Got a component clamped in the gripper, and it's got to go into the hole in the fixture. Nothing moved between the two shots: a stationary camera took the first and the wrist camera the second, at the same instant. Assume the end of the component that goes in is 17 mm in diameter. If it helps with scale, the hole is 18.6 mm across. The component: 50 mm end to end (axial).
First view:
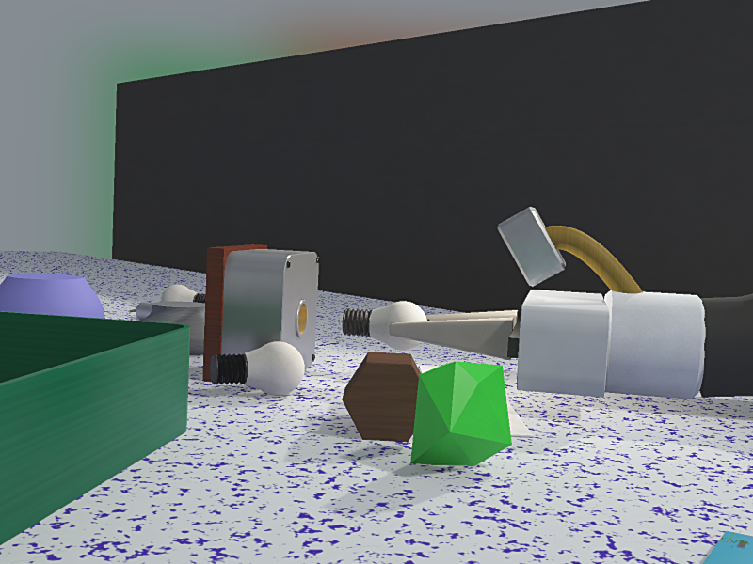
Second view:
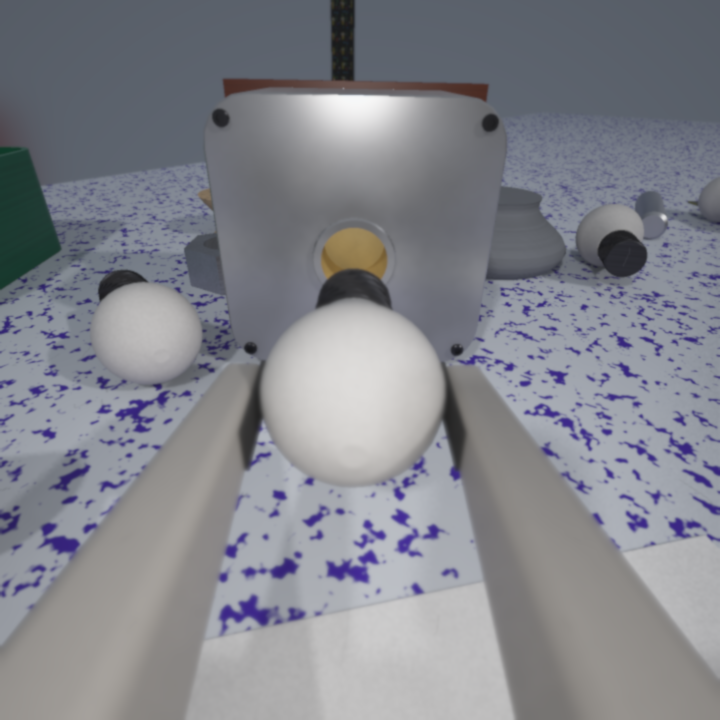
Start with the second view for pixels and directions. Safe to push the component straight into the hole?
Yes. It's lined up and straight, so push it straight in.
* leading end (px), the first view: [345, 321]
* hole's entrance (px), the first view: [302, 318]
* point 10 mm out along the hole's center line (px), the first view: [318, 319]
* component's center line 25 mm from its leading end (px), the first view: [385, 324]
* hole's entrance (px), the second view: [354, 261]
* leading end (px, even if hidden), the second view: [353, 301]
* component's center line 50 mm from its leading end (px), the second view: [352, 454]
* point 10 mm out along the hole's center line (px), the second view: [354, 274]
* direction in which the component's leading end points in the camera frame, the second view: [-0.01, -0.53, 0.85]
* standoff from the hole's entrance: 27 mm
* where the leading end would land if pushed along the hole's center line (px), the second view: [354, 261]
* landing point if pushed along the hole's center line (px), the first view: [302, 318]
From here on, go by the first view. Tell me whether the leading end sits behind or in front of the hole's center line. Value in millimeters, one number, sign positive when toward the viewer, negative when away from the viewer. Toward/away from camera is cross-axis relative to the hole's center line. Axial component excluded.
0
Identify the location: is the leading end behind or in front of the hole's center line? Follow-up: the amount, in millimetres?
0 mm
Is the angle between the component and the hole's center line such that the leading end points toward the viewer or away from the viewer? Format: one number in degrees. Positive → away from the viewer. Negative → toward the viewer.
0
